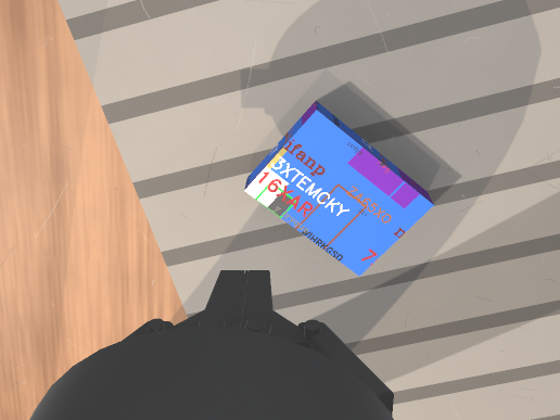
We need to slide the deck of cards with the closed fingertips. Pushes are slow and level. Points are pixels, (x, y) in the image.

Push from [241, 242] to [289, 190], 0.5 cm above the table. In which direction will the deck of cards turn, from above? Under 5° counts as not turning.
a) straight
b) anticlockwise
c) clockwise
c
